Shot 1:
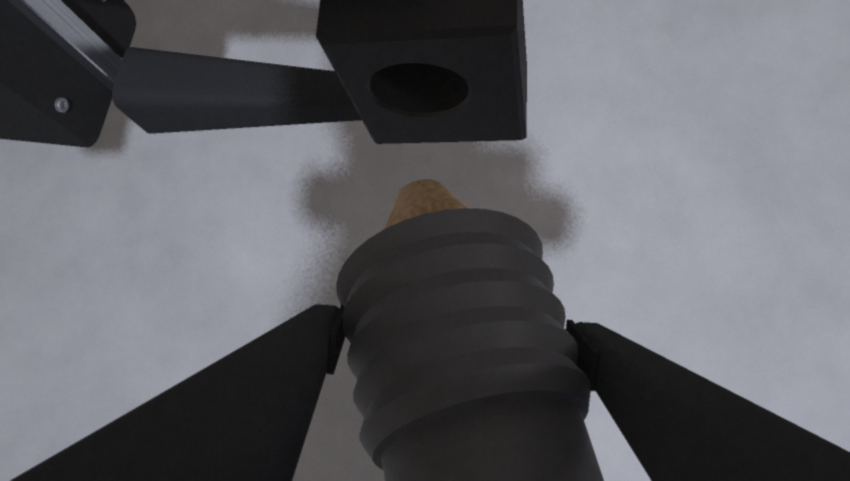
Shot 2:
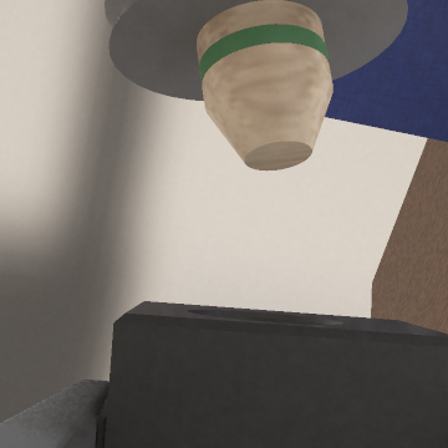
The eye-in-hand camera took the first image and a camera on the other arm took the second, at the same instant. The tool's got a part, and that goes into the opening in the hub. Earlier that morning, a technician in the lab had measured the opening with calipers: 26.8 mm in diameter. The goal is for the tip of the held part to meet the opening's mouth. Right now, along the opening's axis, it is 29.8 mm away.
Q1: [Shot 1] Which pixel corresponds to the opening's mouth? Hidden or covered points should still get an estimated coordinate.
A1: [419, 92]
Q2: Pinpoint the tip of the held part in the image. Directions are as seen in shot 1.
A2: [420, 194]
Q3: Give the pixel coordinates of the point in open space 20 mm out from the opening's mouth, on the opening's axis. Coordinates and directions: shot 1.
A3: [414, 159]
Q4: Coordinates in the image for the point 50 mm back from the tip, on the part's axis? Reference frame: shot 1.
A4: [466, 375]
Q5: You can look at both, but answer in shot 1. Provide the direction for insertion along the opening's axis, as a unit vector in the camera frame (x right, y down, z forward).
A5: [0.06, -0.95, 0.30]
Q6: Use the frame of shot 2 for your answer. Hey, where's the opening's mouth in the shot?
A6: [264, 316]
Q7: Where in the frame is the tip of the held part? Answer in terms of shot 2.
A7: [278, 156]
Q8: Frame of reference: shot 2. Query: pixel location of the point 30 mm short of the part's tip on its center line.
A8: [255, 15]
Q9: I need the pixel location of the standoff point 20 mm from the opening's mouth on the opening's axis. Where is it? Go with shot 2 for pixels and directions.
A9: [273, 208]
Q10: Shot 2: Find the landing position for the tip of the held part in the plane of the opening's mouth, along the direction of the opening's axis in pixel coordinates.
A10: [265, 316]
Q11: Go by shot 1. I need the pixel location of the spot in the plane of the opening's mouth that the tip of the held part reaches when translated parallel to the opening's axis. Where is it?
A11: [427, 92]
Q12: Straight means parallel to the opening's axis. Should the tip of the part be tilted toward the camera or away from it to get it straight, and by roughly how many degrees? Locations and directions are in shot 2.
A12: Away from the camera, 17°
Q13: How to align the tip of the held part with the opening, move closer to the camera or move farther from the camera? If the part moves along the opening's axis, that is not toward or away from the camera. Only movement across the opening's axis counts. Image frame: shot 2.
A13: Closer
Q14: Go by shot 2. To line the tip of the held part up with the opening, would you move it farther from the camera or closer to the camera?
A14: Closer
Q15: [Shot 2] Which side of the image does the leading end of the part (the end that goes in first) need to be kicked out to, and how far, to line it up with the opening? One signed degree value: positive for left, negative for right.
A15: 13°
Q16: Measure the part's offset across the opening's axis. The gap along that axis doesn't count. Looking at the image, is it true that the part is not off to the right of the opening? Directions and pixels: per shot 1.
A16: No
